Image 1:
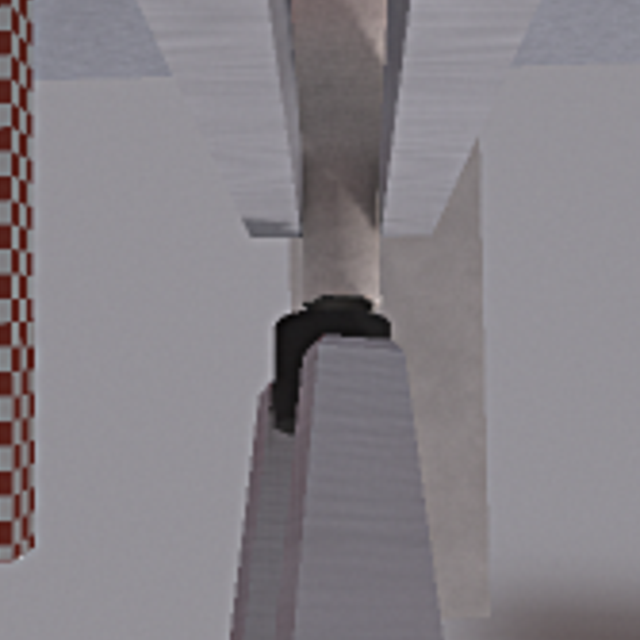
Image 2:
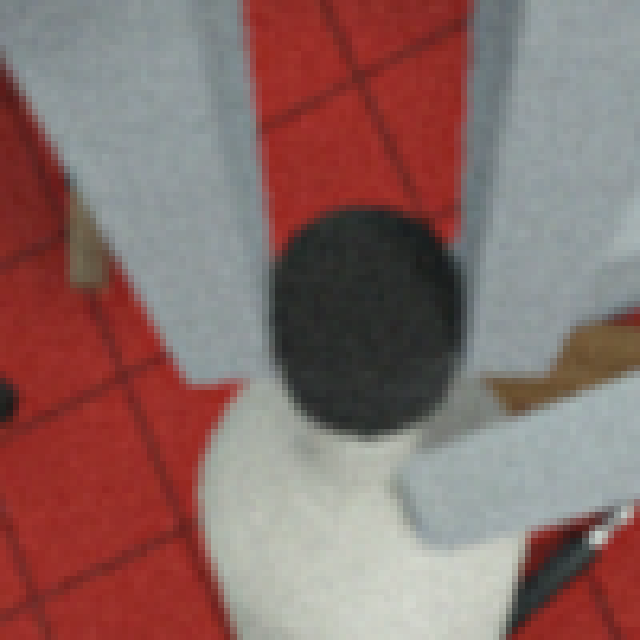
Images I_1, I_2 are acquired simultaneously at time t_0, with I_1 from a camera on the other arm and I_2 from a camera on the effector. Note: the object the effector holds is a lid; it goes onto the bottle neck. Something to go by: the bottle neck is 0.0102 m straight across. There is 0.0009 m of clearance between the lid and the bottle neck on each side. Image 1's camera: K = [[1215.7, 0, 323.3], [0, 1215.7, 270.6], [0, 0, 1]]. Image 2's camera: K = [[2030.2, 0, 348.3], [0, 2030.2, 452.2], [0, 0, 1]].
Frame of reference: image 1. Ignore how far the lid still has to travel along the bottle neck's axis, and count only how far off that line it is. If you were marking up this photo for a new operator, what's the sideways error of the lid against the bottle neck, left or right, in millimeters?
Left, 1.2 mm
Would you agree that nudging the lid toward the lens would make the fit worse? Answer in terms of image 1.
Yes
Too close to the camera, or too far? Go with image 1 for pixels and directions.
Too close.
